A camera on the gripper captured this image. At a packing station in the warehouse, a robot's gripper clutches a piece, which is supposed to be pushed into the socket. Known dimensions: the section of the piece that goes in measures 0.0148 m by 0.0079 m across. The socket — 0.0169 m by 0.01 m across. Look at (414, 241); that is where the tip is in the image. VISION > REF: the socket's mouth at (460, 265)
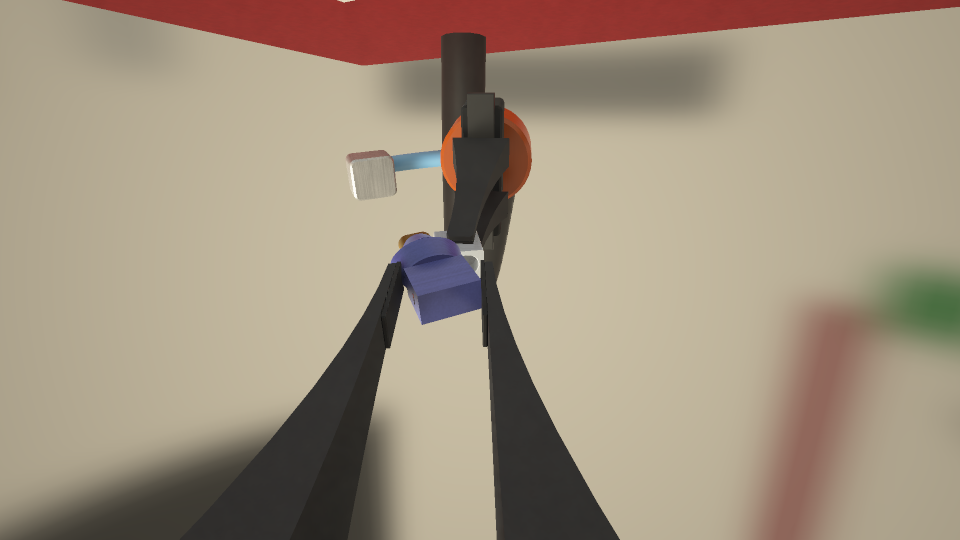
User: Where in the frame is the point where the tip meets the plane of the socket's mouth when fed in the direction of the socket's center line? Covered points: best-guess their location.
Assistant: (414, 239)

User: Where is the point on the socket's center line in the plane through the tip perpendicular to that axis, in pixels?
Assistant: (461, 267)

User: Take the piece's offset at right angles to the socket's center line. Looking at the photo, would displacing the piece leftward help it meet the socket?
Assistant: No

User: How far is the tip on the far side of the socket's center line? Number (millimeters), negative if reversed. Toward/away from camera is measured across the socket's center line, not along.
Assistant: -17.0

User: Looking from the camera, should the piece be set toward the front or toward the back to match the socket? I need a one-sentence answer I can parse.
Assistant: It should be set toward the back.

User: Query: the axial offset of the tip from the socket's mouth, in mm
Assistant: 1.7 mm

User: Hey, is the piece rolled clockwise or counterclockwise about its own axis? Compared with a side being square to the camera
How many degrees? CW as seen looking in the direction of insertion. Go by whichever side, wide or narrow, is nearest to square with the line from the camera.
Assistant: Clockwise, 20°

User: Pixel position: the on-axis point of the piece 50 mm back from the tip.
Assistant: (449, 299)
